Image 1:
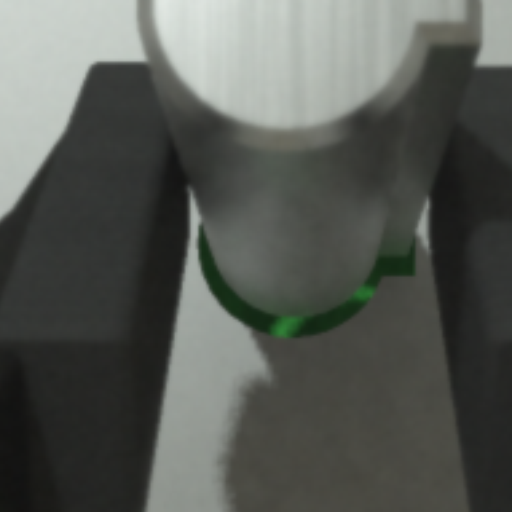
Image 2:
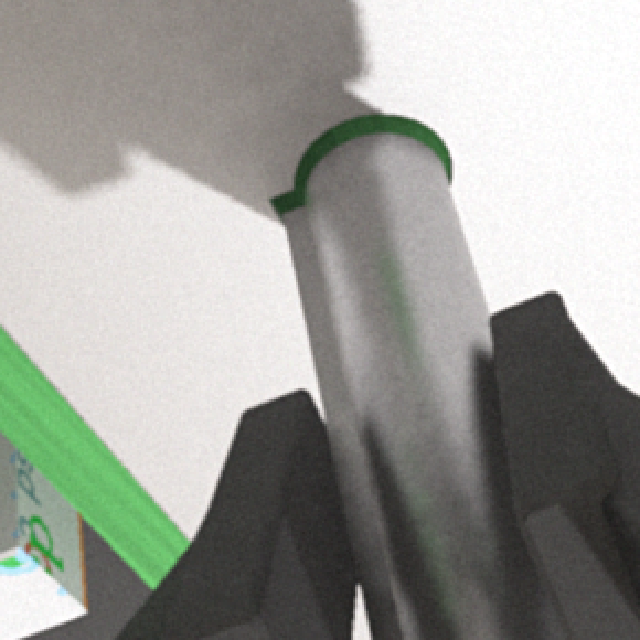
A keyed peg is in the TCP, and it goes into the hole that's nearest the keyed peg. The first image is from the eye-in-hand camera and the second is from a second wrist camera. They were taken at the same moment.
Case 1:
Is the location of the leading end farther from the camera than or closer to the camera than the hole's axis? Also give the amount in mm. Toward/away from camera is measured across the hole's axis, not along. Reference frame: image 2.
0.6 mm farther
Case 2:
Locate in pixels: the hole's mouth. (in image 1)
[293, 242]
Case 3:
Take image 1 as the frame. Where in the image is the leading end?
[295, 234]
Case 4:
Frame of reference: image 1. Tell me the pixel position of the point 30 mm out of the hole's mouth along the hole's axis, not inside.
[290, 164]
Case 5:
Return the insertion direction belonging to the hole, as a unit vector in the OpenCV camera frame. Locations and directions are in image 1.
[-0.06, 0.17, 0.98]
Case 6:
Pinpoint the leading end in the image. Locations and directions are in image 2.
[375, 186]
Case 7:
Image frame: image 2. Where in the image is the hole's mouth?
[374, 180]
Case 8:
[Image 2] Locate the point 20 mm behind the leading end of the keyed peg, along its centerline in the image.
[417, 342]
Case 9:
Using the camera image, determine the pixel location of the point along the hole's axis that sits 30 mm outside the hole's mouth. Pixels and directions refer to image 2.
[441, 428]
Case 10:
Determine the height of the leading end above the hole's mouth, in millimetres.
0.2
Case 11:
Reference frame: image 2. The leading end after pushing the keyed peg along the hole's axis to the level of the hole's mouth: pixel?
[374, 185]
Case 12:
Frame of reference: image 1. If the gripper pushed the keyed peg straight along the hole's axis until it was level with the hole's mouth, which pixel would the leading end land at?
[295, 235]
